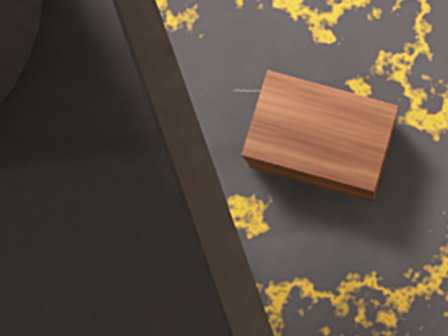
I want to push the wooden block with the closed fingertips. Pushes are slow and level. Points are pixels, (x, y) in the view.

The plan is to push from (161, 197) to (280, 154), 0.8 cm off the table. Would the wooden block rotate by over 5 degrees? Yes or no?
No

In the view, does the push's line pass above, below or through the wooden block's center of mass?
Through it

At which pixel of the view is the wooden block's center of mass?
(321, 137)

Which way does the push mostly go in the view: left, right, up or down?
right
